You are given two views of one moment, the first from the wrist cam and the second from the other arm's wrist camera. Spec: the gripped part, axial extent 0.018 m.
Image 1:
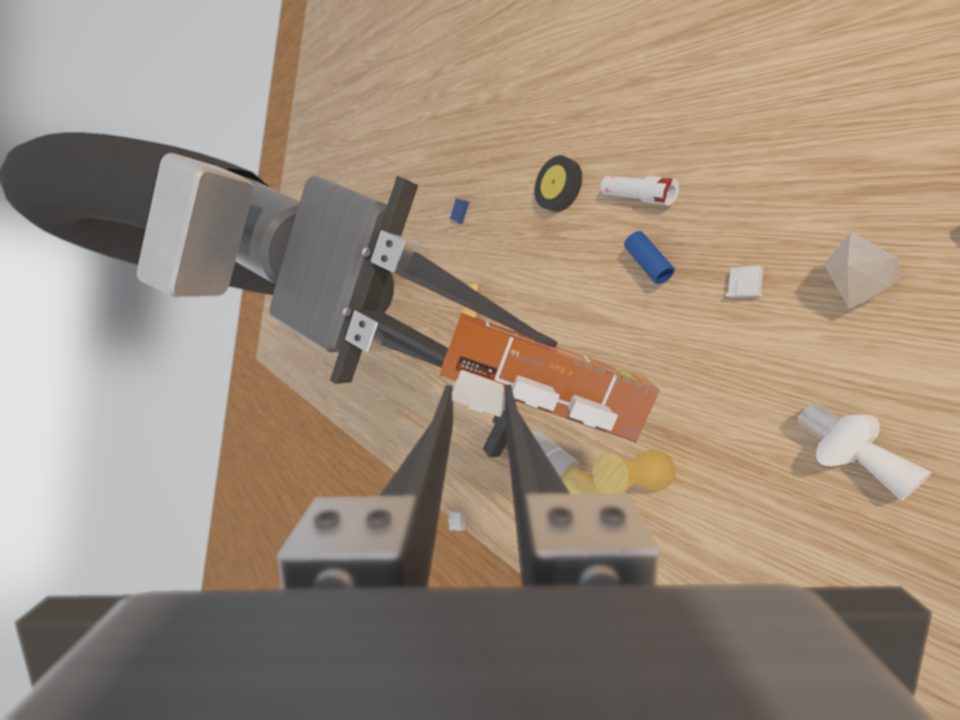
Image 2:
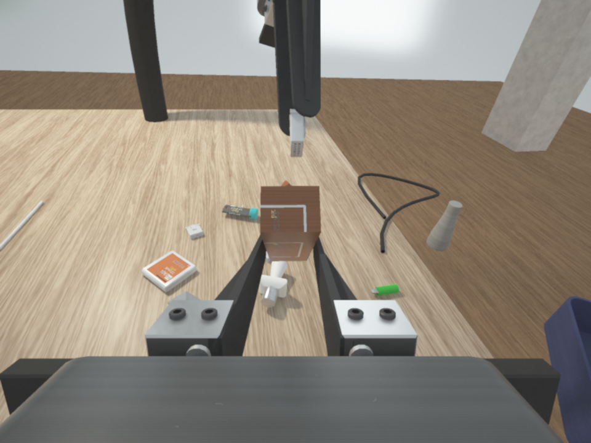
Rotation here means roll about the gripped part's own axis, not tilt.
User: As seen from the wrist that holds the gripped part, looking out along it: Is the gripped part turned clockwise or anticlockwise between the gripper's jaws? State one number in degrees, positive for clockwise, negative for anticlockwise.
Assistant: +21

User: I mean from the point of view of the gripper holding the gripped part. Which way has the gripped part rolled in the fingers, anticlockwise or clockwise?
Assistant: Clockwise

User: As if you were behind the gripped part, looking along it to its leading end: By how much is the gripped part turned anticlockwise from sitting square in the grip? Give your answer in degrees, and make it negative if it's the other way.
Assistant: -21
